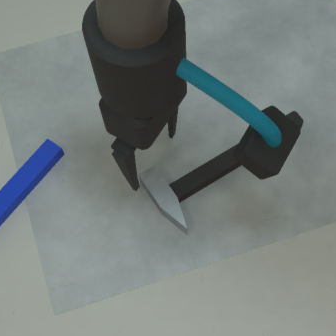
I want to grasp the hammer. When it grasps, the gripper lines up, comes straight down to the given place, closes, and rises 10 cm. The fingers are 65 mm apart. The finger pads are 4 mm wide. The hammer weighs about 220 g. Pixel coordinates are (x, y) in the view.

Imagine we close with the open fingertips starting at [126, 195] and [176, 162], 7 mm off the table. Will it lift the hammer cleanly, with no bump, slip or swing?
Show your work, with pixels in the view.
Way in: clear.
The fingers overlap it by 13 mm from their tips.
Width at the pads: 19 mm
Once gripped, the pads press on it head-on.
Weight: about 220 g
Center of mass: [172, 191], 28 mm horizontally from the middle of where it's gripped
The pads can hold that.
Answer: Yes
